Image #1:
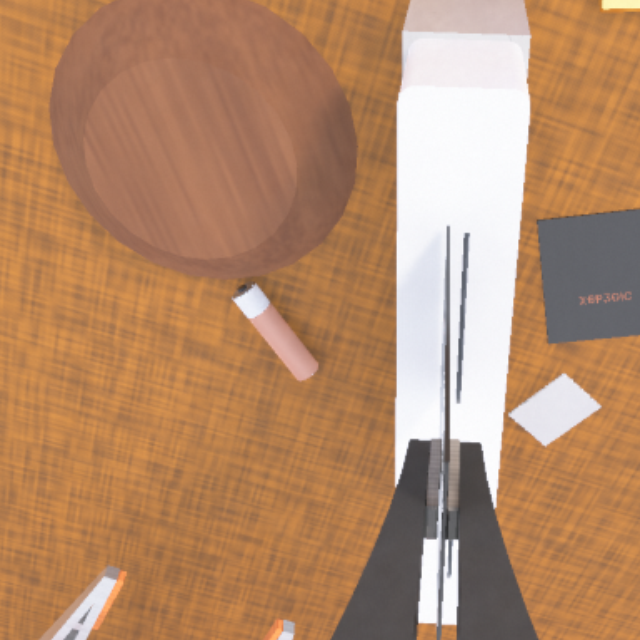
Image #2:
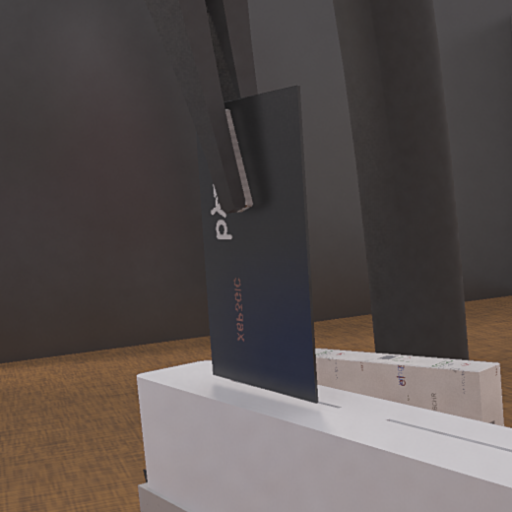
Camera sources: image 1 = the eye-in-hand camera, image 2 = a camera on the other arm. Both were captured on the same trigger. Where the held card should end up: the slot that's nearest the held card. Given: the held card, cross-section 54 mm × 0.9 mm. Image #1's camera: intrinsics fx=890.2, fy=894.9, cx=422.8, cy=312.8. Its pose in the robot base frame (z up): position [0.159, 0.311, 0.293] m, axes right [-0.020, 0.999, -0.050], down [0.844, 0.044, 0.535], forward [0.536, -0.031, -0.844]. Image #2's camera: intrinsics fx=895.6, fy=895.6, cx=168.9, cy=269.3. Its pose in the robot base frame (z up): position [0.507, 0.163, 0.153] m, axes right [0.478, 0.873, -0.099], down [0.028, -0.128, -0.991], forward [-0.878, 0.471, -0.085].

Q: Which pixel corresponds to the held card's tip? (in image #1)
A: (444, 315)
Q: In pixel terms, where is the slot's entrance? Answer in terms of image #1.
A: (462, 323)
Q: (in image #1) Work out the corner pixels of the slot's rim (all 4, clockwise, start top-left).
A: (463, 235), (469, 235), (460, 401), (455, 400)
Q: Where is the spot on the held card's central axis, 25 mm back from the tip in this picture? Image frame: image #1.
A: (444, 372)
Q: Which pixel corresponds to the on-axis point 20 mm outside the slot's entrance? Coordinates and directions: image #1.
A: (461, 366)
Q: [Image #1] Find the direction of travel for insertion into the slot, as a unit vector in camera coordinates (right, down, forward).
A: [0.05, -0.53, 0.84]
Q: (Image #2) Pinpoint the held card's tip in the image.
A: (261, 388)
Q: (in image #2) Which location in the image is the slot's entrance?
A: (281, 392)
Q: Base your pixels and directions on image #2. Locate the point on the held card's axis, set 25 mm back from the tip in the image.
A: (255, 305)
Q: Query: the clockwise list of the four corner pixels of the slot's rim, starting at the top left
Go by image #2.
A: (231, 381), (235, 380), (340, 406), (335, 407)
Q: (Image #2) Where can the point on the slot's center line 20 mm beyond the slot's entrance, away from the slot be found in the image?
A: (275, 326)
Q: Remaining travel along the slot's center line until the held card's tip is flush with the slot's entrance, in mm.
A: 1.8 mm
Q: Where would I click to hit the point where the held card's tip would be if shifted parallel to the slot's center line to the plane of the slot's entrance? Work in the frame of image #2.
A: (261, 394)
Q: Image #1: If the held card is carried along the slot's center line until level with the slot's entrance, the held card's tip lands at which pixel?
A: (445, 311)
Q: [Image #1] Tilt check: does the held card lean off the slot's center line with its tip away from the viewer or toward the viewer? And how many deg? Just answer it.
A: 0.8° toward
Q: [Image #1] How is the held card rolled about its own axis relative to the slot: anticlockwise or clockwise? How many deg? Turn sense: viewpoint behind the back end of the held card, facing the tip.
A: 0.0°
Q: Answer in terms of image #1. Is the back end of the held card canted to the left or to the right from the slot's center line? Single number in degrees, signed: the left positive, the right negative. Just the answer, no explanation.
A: -1.3
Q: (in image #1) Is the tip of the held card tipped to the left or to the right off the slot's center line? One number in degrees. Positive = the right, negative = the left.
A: -1.3
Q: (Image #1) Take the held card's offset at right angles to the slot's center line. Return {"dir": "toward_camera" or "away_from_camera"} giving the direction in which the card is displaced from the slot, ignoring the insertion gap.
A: {"dir": "toward_camera"}
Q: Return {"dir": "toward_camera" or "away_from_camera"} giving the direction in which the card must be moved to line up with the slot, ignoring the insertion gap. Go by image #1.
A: {"dir": "away_from_camera"}
